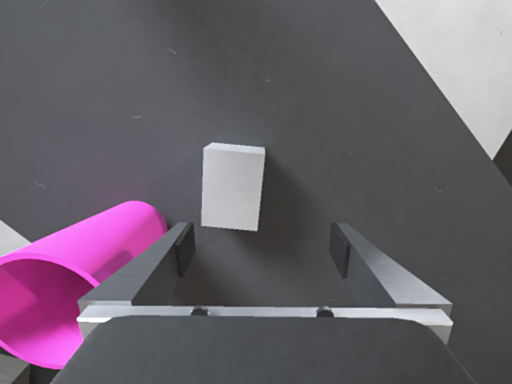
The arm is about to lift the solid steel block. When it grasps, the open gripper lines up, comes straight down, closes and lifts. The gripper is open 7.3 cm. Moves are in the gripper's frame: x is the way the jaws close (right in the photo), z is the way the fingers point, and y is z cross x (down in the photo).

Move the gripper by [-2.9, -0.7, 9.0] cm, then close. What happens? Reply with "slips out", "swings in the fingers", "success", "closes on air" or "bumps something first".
success

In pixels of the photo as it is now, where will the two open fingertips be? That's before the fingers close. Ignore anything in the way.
[186, 181] and [270, 181]

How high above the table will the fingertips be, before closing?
0.9 cm

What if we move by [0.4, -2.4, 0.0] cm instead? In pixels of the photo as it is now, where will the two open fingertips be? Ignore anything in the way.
[199, 194] and [341, 194]

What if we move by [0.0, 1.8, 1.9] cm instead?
[204, 248] and [319, 249]

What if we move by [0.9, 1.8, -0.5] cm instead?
[211, 269] and [345, 270]

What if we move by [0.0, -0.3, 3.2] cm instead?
[206, 209] and [317, 209]

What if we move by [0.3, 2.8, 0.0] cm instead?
[204, 280] and [331, 281]
